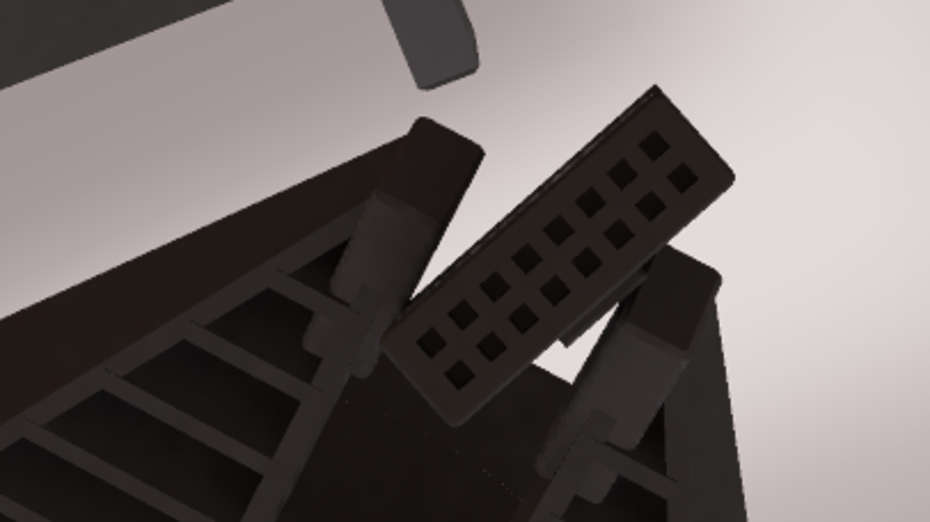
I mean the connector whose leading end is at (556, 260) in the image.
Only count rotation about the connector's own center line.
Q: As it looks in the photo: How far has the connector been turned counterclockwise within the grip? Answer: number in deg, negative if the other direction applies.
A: -21
